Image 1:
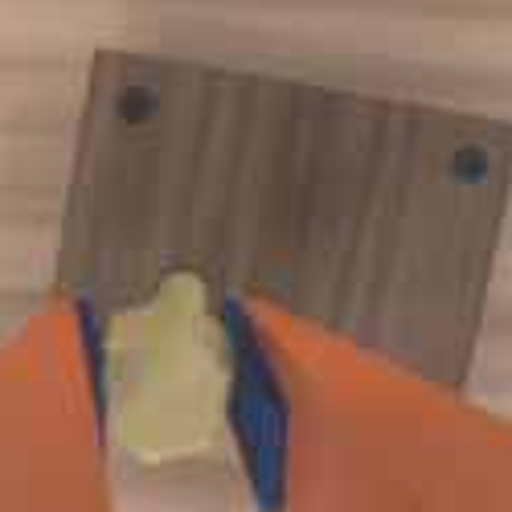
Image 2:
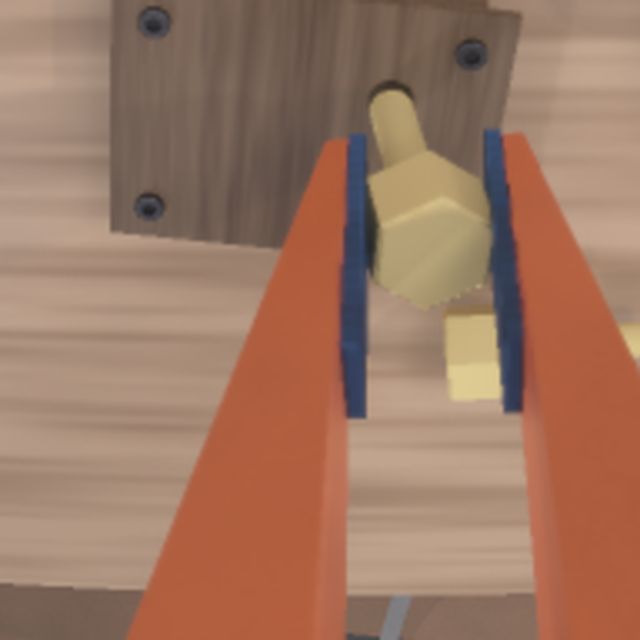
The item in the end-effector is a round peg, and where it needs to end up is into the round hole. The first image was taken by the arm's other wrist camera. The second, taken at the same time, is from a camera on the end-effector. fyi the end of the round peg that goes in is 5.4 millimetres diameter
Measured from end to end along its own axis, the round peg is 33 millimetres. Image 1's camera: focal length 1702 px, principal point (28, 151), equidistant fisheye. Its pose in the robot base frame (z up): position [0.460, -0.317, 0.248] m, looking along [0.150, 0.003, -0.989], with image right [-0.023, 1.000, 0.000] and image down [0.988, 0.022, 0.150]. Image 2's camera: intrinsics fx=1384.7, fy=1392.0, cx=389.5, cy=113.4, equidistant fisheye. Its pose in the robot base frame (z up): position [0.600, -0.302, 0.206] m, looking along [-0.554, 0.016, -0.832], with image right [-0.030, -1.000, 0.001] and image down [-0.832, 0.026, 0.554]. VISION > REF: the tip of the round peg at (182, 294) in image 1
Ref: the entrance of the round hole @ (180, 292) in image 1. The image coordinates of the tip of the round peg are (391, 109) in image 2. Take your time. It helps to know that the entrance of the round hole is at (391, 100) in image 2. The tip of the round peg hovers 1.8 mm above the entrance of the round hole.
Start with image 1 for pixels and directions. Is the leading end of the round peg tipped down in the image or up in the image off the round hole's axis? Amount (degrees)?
up, 4°
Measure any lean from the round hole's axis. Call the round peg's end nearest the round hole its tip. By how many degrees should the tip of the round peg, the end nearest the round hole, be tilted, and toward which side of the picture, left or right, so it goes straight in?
8° to the left
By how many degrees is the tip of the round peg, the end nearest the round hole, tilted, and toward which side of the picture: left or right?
8° to the right
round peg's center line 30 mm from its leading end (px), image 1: (162, 387)
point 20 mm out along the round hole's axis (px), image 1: (196, 337)
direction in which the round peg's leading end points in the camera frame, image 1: [0.15, -0.22, 0.96]
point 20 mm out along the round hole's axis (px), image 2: (391, 196)
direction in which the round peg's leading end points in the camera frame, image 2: [-0.14, -0.48, 0.87]
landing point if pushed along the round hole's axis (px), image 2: (391, 101)
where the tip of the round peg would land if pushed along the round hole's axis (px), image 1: (180, 290)
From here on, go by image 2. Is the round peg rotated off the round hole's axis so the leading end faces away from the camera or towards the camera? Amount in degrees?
away, 5°
